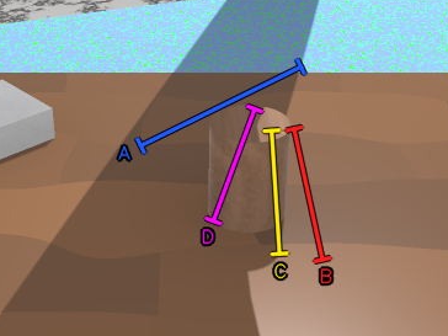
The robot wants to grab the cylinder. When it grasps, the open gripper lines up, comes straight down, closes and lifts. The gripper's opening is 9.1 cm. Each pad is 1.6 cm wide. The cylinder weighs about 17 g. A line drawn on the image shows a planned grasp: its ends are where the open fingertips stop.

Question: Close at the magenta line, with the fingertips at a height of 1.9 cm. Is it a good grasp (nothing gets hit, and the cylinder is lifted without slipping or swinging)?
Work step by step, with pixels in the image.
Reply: Open fingertips: (213, 221) and (254, 108)
Way in: clear.
The fingers overlap it by 2.1 cm from their tips.
Width at the pads: 3.0 cm
Once gripped, the pads press on it head-on.
Weight: about 17 g
Center of mass: (248, 168), 0.6 cm horizontally from the middle of where it's gripped
The pads can hold that.
Answer: Yes
